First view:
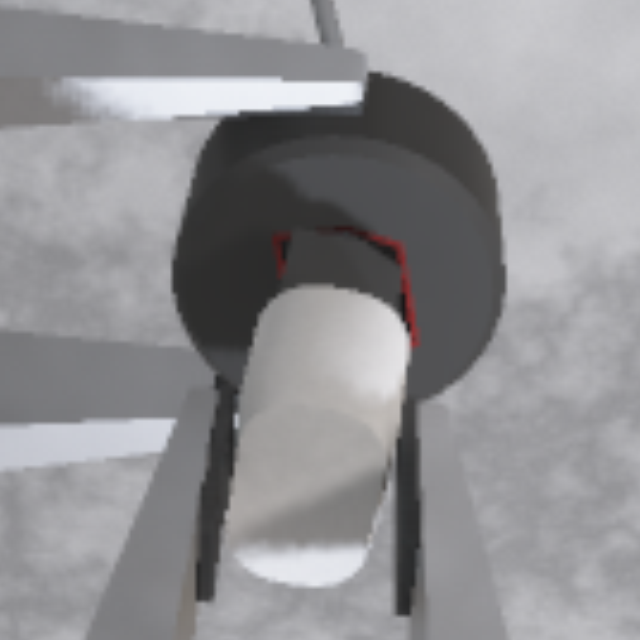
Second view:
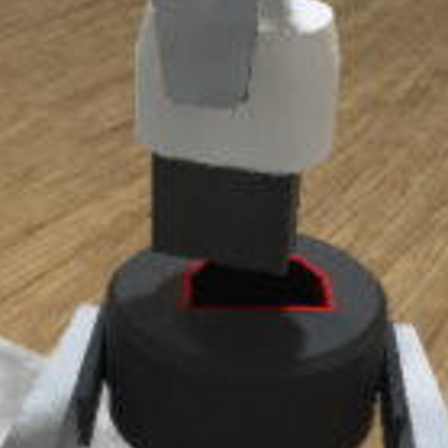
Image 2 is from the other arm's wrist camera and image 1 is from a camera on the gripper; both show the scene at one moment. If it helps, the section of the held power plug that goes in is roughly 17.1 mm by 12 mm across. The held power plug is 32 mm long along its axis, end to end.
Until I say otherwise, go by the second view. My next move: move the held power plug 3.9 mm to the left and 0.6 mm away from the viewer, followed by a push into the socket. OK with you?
No. That move goes the wrong way. Swing the held power plug's tail end 3° away from the viewer, pivoting on its tip. Turn it 18° anticlockwise, as seen from its tail end. Move the held power plug 3.9 mm to the right and 0.6 mm away from the viewer. Then push it straight in.
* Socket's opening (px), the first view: (348, 301)
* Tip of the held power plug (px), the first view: (338, 304)
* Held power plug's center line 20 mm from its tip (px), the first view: (318, 419)
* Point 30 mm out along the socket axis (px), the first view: (337, 472)
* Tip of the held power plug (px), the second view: (228, 240)
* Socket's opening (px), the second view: (256, 282)
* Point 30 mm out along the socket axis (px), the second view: (268, 70)
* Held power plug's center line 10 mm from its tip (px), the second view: (232, 173)
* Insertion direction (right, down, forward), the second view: [-0.02, 0.92, 0.40]
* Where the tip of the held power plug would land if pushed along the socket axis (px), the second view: (227, 283)
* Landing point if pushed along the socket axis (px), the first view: (341, 272)
